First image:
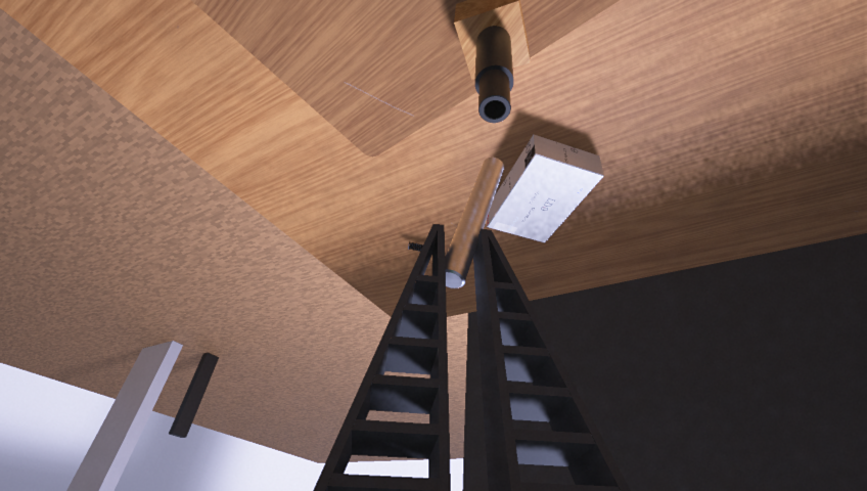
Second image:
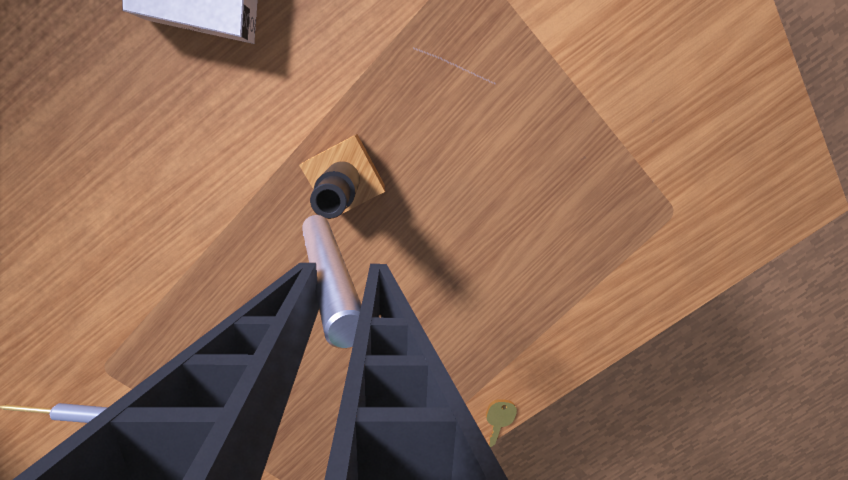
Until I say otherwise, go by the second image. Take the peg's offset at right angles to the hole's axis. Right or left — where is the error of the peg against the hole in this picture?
Right
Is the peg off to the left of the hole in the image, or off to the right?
It's off to the right.
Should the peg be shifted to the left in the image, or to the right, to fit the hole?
It should be shifted to the left.
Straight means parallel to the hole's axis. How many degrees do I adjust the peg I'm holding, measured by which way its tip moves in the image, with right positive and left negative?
14°
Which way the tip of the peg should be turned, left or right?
It should be turned to the right.
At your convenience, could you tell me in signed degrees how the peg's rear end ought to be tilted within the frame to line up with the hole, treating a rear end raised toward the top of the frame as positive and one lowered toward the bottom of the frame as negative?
+4°
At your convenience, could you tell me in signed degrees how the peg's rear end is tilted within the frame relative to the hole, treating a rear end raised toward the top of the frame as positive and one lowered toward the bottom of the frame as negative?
-4°
